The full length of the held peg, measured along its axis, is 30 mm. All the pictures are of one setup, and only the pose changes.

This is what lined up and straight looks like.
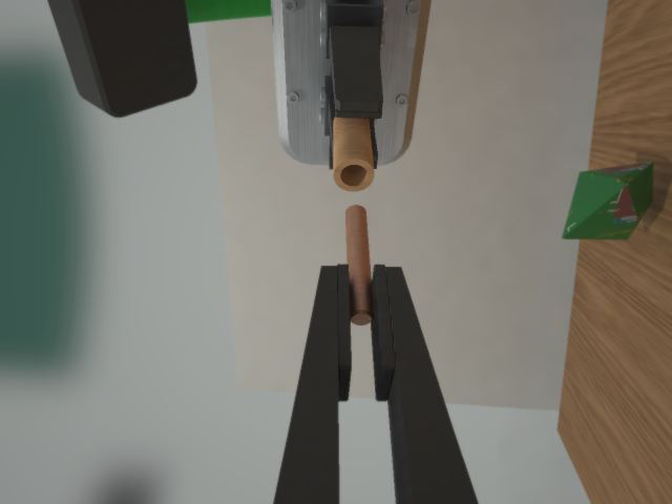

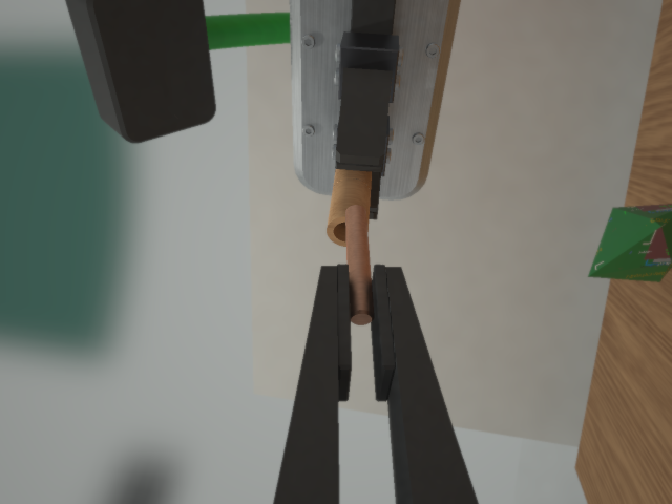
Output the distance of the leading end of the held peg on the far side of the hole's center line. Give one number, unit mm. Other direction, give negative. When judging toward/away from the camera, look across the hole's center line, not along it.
-8.0
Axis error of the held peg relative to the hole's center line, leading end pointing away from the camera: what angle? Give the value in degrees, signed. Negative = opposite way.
0
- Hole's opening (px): (347, 232)
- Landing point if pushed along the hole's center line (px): (356, 208)
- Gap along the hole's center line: 1.1 mm

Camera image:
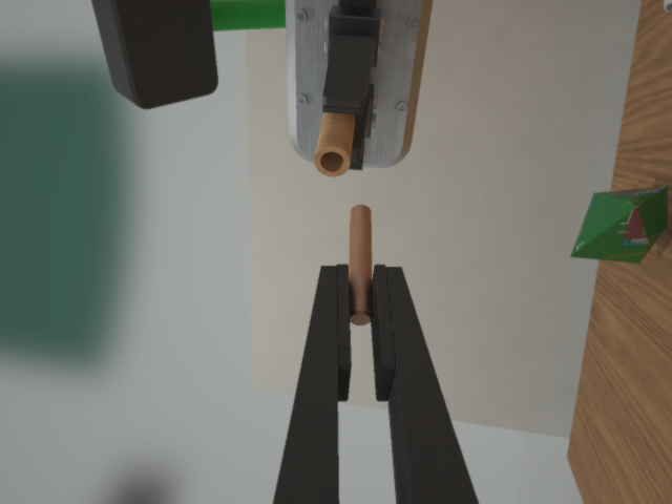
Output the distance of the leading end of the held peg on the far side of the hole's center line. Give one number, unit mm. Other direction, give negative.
-7.1
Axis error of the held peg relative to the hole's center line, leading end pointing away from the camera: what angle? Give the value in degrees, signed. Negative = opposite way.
-2
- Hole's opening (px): (332, 162)
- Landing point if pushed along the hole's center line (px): (366, 144)
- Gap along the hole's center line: 28.5 mm

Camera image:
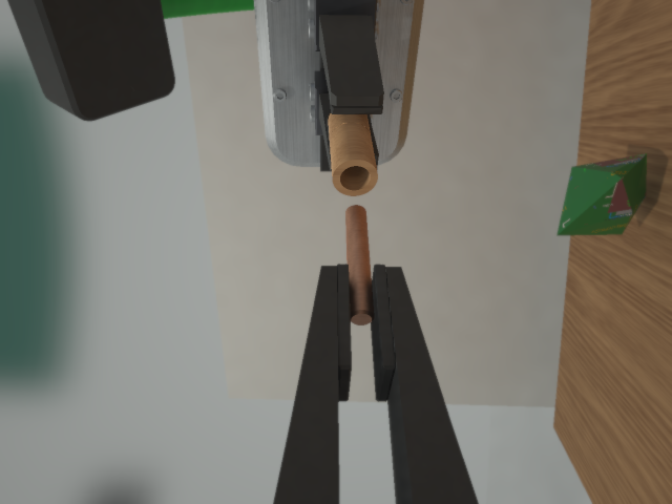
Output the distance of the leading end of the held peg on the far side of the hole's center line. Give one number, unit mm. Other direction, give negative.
7.3
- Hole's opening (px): (355, 178)
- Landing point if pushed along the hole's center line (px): (354, 203)
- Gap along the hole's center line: 2.8 mm

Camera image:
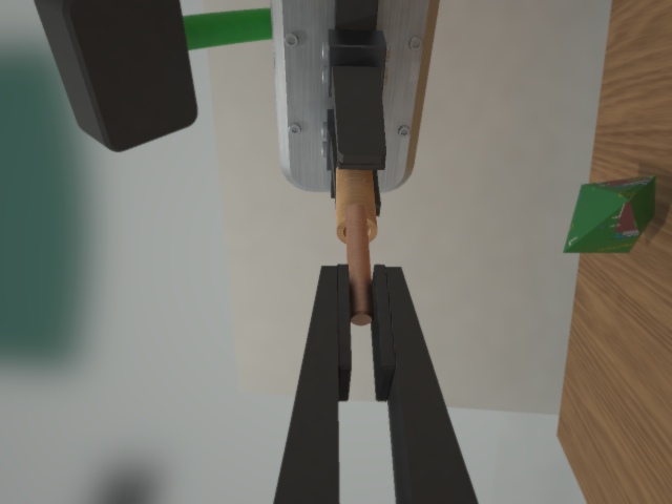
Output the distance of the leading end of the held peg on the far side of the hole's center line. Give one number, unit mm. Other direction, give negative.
-9.4
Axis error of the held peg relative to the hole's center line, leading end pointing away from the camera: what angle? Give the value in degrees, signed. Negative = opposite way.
0
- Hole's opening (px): (356, 231)
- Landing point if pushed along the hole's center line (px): (355, 203)
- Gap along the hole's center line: 2.4 mm

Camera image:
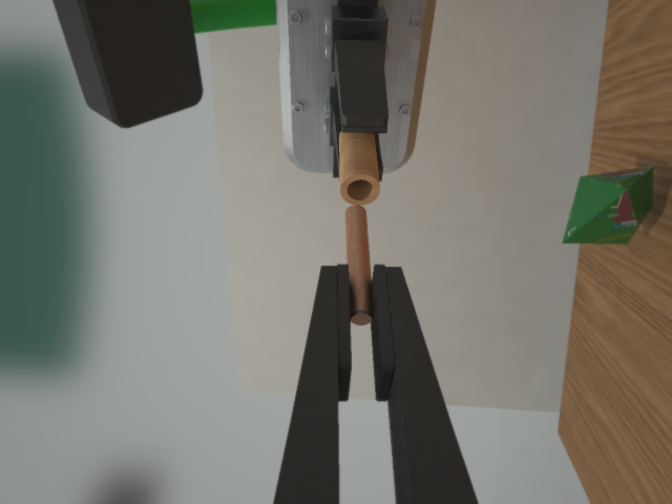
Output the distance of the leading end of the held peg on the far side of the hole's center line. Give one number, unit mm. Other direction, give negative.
-4.2
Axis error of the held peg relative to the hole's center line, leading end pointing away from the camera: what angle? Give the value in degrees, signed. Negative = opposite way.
0
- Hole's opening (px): (360, 190)
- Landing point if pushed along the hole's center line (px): (354, 177)
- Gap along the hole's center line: 12.6 mm

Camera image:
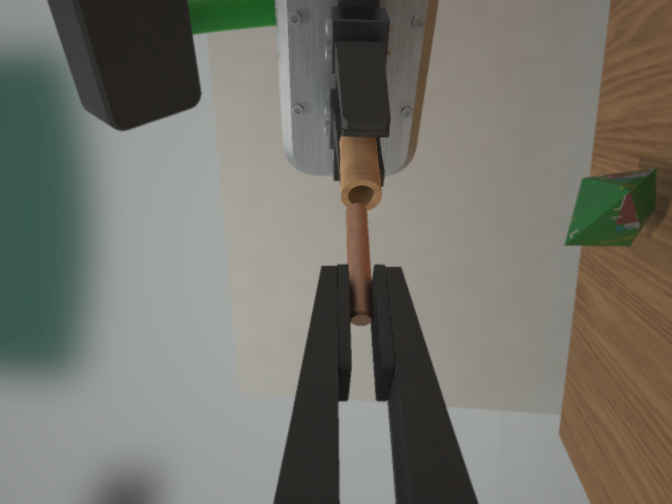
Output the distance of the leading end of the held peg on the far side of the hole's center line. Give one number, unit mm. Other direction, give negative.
-3.8
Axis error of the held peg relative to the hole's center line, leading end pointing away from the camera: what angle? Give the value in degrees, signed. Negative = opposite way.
-2
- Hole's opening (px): (361, 196)
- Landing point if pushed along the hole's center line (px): (355, 184)
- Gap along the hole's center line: 9.1 mm

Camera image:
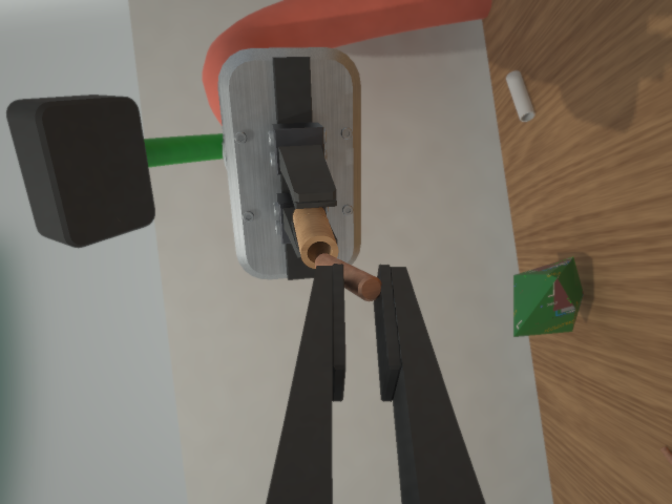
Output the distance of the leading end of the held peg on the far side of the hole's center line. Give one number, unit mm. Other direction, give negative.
-3.6
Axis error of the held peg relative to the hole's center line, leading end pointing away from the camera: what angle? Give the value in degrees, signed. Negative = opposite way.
17
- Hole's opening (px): (319, 252)
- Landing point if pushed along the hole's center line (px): (317, 240)
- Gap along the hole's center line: 12.0 mm
